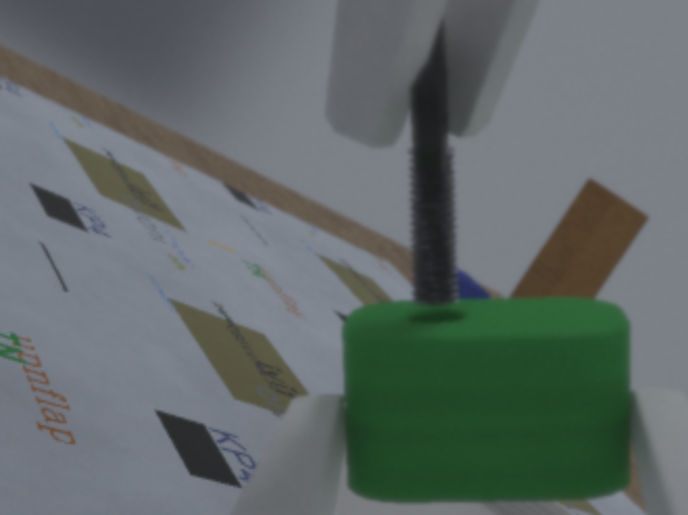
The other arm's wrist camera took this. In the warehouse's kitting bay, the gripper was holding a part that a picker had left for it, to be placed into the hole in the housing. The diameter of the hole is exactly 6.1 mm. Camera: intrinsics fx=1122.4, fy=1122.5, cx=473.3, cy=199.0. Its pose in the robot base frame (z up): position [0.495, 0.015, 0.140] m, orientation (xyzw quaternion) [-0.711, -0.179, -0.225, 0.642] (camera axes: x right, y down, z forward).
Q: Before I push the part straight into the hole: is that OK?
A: Yes. It's lined up and straight, so push it straight in.

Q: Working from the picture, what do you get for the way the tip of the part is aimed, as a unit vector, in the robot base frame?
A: [0.57, 0.00, -0.82]

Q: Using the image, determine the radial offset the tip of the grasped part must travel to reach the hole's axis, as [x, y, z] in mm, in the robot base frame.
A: [0.0, -0.2, 0.0]

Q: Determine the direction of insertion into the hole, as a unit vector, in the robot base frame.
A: [0.57, 0.00, -0.82]

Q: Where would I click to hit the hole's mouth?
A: x=436, y=315

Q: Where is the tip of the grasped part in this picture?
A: x=435, y=302

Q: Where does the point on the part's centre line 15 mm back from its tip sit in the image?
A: x=431, y=156

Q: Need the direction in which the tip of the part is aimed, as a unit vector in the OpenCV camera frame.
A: [0.02, 0.99, 0.11]

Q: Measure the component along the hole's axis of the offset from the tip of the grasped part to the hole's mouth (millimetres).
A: 1.4

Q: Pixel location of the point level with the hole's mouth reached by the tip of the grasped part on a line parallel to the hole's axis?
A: x=435, y=315
